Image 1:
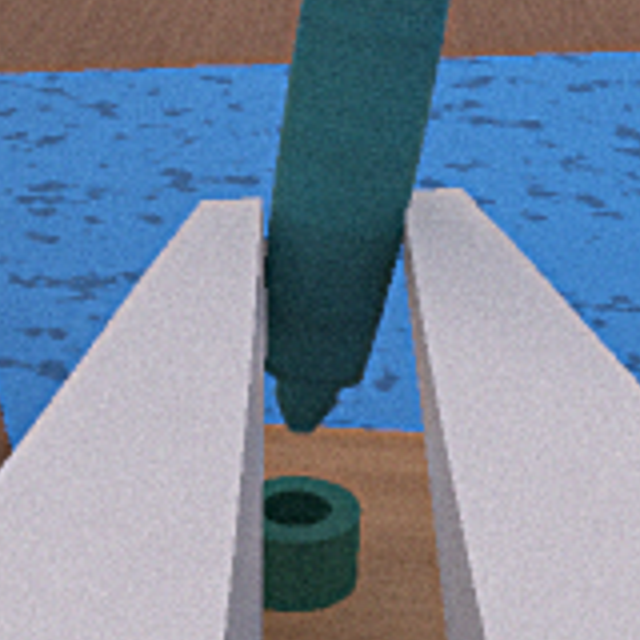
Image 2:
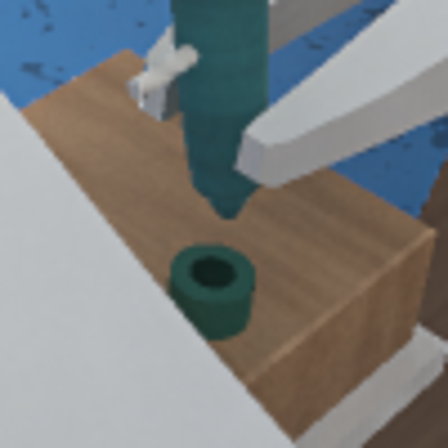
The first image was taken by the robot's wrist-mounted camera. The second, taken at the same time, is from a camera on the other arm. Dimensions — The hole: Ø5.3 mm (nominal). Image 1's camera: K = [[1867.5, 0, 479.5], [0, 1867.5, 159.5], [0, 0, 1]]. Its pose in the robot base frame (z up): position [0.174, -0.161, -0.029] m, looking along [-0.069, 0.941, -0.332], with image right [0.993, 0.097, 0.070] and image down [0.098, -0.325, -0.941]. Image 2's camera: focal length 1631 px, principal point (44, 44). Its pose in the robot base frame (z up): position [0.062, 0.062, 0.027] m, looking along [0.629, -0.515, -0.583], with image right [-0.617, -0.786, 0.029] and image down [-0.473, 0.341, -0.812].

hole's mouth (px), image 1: (296, 508)
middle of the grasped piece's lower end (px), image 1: (300, 428)
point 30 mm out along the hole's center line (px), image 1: (312, 129)
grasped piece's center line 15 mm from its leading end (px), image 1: (334, 236)
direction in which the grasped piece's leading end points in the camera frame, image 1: [-0.19, 0.94, 0.28]
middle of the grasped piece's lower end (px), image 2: (228, 214)
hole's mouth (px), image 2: (213, 272)
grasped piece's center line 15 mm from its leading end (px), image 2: (223, 104)
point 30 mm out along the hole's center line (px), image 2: (239, 58)
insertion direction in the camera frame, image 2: [-0.03, 0.81, 0.58]
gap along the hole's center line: 7.6 mm
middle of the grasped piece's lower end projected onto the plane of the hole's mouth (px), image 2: (221, 264)
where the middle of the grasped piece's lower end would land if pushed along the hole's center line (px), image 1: (296, 519)
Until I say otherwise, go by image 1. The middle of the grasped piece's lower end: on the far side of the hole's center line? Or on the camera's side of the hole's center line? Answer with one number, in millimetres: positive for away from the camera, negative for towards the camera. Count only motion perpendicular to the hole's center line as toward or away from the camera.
-1.7
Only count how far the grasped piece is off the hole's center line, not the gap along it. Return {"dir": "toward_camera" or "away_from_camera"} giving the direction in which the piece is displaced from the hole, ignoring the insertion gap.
{"dir": "toward_camera"}
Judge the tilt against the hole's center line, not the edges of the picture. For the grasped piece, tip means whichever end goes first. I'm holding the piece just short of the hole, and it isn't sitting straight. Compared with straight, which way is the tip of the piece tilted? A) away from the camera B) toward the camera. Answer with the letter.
B
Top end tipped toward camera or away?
away
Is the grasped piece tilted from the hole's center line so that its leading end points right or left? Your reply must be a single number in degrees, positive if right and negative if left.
-7.0
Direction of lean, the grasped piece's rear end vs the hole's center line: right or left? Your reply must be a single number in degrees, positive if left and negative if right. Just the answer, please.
-7.0
